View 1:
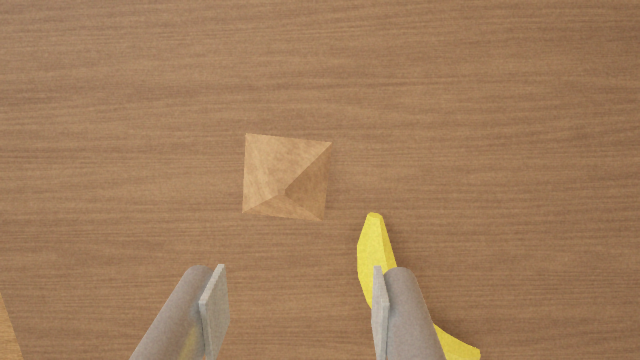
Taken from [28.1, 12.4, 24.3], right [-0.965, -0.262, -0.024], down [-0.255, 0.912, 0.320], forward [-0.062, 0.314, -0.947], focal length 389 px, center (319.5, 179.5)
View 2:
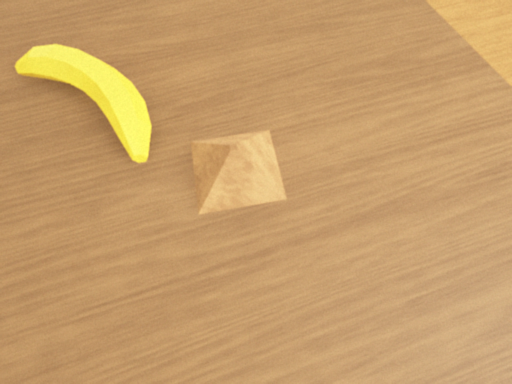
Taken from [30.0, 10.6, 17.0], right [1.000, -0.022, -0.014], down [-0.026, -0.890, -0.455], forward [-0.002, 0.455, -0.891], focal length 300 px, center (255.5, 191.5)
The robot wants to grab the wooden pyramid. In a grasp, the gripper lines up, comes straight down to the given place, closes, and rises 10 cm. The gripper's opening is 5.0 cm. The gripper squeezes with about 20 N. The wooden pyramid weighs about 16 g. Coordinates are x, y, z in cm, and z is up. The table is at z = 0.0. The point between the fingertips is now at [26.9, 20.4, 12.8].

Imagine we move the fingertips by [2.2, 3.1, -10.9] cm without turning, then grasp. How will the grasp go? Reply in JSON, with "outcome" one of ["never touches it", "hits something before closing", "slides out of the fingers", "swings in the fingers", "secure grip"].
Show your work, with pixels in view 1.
Open fingertips: [227, 223] and [306, 224]
Their height above the table: 1.9 cm
Way in: clear.
Between the pads: nothing. They close 0.3 cm short of it.
Answer: {"outcome": "never touches it"}

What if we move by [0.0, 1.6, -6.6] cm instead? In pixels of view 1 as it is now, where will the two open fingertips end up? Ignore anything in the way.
[253, 243] and [349, 243]

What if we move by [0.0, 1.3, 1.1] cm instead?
[212, 345] and [363, 347]

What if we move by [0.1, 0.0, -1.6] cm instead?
[236, 267] and [365, 268]

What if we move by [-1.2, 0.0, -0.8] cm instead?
[265, 287] and [401, 288]

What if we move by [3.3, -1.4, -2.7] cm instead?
[171, 203] and [296, 203]

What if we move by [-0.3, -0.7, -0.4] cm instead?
[242, 271] and [384, 272]
